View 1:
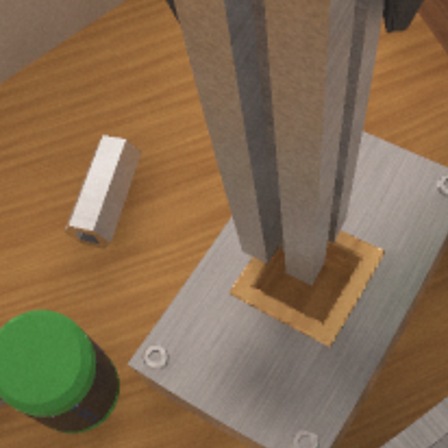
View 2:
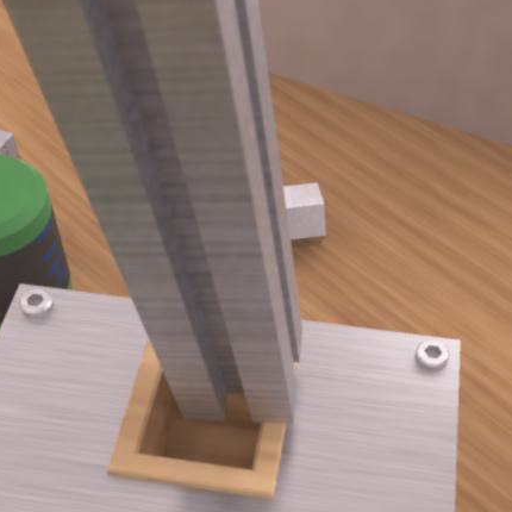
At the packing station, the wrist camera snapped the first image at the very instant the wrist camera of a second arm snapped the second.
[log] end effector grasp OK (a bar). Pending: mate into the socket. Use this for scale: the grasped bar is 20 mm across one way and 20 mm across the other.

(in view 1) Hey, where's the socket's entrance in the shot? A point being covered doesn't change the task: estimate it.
(307, 271)
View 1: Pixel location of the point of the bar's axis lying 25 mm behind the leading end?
(293, 207)
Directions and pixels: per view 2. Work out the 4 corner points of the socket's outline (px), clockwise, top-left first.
(164, 361), (270, 375), (252, 468), (137, 451)
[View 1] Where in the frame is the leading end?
(294, 235)
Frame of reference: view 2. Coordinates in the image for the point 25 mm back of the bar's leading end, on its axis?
(222, 290)
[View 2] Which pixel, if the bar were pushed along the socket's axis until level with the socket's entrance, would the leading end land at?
(244, 385)
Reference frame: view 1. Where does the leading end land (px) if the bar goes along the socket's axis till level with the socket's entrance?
(295, 241)
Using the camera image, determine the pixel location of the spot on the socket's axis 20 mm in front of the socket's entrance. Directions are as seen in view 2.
(200, 343)
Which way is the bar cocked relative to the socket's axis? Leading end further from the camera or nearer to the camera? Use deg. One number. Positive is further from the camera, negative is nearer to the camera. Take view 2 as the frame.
4.6
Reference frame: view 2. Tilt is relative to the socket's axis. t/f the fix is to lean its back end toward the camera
false
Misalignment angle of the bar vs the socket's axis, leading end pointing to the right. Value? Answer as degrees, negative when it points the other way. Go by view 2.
7.7
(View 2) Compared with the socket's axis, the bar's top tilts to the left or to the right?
Left
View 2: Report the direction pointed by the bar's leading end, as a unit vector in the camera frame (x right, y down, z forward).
[0.12, 0.47, 0.87]
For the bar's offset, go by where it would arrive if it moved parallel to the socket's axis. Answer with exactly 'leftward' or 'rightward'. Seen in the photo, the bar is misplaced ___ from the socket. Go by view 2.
rightward
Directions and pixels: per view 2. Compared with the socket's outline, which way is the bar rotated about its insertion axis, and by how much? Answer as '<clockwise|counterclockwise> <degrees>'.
counterclockwise 3.0
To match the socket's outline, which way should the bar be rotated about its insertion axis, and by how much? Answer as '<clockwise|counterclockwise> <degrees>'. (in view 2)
clockwise 3.0
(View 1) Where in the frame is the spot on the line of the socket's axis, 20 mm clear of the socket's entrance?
(305, 241)
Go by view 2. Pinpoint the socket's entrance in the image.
(206, 412)
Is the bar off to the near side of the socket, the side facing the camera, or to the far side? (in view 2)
far
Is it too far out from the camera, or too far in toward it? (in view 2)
Too far out from the camera, 5.6 mm.
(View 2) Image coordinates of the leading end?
(244, 373)
